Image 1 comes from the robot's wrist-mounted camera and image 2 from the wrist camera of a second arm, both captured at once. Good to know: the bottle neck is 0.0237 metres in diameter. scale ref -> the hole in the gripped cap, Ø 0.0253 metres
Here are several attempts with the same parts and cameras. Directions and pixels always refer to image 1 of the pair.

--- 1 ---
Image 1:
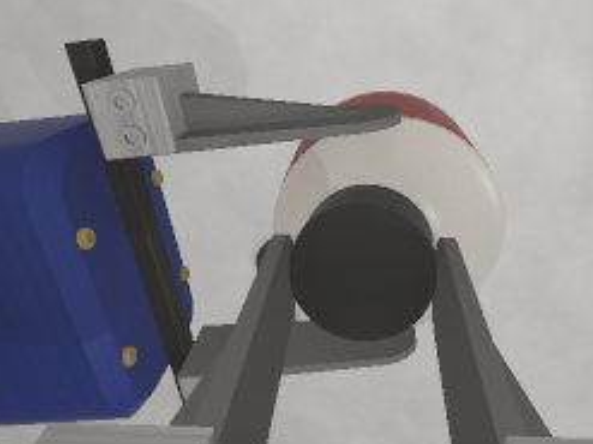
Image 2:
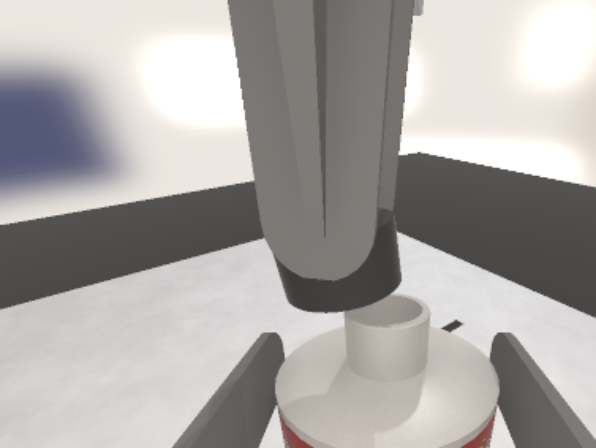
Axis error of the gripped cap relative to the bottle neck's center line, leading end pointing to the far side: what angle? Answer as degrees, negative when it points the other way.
7
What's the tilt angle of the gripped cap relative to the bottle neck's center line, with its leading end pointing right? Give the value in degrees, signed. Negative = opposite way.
4
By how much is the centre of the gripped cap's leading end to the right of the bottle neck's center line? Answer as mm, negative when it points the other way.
-5.3
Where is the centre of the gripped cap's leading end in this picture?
(367, 247)

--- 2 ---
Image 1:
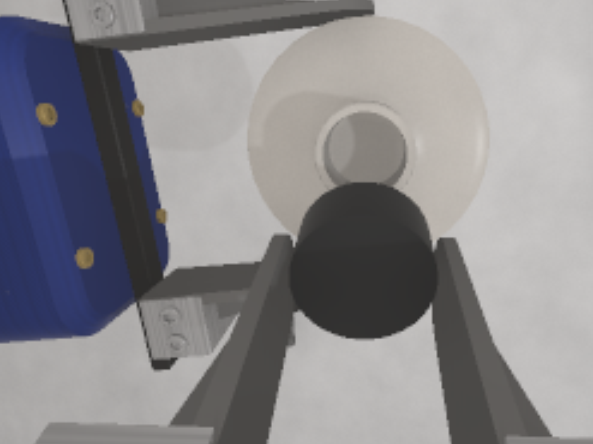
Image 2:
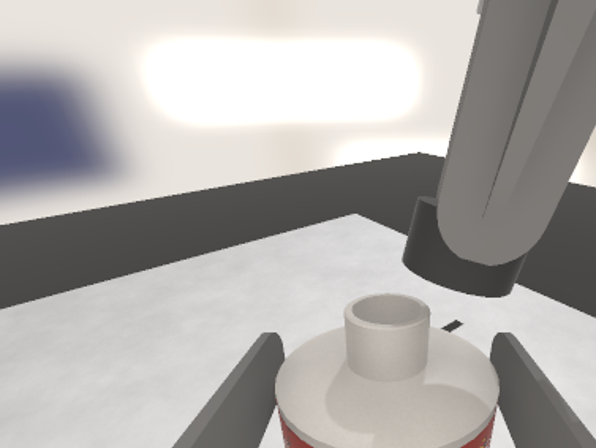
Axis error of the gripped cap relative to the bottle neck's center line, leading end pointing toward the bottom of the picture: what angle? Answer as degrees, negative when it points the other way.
-13
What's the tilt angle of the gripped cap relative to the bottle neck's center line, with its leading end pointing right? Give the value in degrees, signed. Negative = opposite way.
-1
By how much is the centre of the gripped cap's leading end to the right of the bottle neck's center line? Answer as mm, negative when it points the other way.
0.3
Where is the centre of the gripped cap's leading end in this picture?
(364, 241)

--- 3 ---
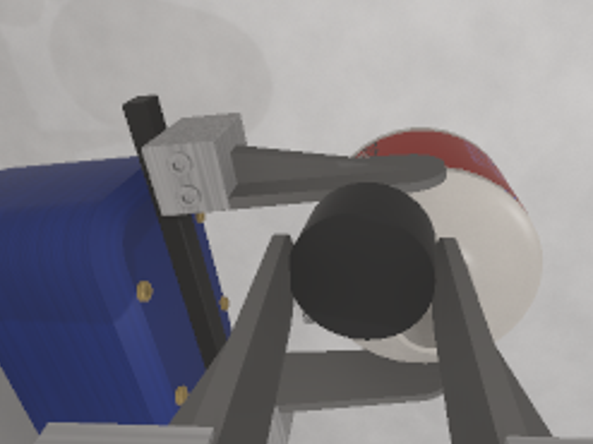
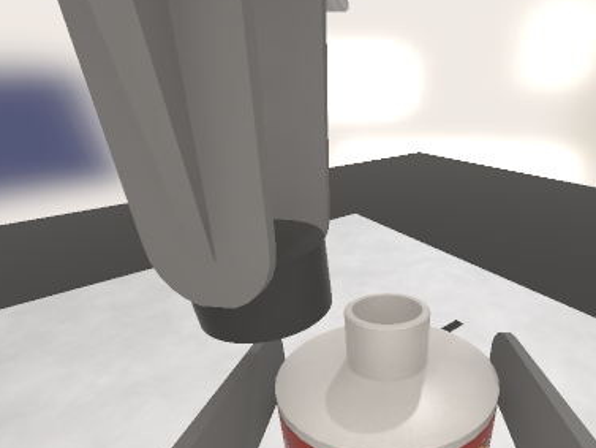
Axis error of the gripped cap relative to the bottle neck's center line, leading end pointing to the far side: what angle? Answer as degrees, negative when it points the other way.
1
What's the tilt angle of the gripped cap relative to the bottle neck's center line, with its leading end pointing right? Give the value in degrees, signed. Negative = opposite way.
7
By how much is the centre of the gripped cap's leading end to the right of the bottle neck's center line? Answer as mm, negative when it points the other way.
-13.3
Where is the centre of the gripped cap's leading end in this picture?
(370, 242)

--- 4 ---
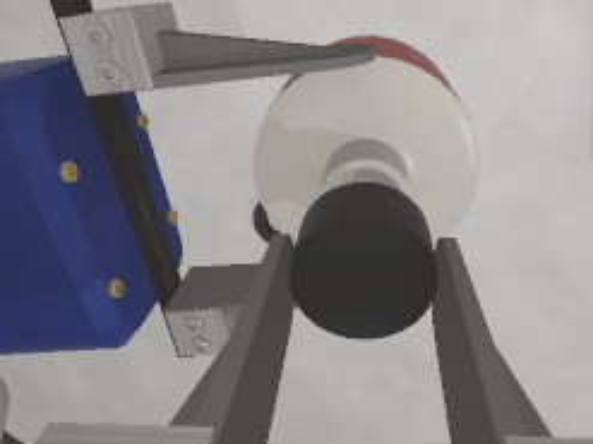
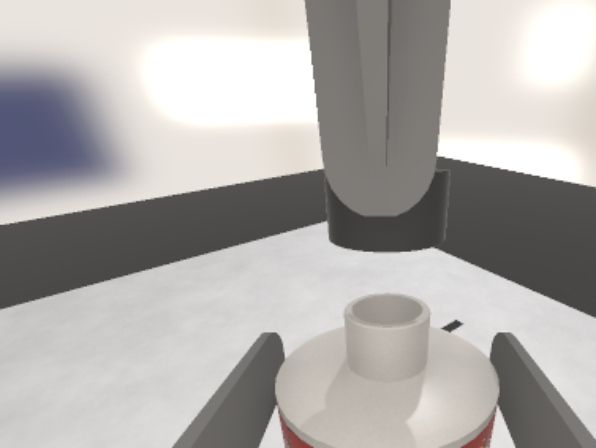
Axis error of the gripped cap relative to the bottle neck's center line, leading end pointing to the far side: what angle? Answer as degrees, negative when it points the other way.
0
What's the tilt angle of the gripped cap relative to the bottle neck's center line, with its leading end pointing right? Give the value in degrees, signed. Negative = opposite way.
0
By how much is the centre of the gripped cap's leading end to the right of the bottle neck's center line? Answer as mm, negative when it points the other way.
0.0
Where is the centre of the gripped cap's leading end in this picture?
(364, 241)
